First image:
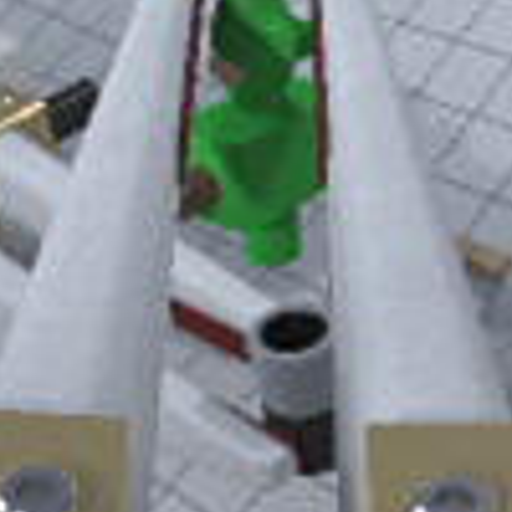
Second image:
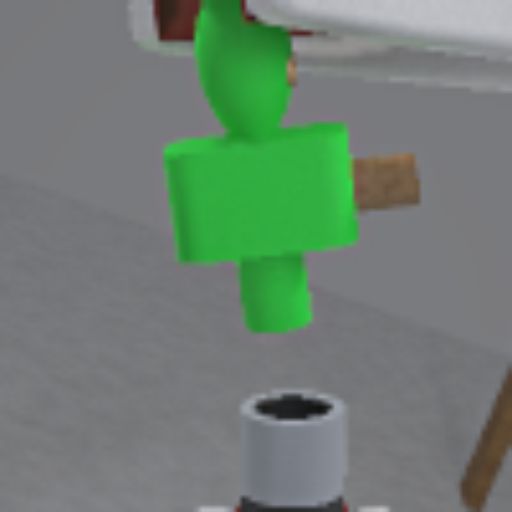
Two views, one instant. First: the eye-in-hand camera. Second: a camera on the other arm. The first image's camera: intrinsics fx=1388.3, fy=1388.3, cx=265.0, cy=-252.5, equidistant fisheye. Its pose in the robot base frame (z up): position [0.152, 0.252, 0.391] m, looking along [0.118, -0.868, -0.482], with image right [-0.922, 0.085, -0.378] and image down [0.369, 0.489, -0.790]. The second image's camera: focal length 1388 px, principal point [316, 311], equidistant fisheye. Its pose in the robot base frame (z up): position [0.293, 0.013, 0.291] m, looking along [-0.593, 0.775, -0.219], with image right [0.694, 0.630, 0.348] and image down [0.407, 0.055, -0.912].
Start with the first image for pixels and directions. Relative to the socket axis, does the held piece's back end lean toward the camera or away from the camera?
Away

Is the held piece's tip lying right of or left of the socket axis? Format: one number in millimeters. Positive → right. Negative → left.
-0.7

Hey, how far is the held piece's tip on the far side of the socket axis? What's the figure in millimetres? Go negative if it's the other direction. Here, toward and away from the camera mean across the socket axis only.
3.5

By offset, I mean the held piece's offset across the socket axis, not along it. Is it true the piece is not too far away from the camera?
No

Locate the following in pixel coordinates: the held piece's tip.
[272, 253]

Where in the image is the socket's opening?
[292, 331]

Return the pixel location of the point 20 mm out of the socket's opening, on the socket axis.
[270, 213]

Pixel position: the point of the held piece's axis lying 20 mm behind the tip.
[260, 119]

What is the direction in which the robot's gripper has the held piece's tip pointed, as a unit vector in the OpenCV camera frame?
[0.08, 0.98, 0.18]

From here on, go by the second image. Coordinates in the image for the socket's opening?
[292, 407]

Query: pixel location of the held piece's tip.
[278, 323]

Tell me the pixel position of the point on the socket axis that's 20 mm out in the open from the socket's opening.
[292, 242]

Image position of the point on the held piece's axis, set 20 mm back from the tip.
[256, 152]

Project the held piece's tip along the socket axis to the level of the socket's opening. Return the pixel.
[278, 415]

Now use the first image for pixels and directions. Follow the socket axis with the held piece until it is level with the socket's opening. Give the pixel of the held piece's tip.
[284, 316]
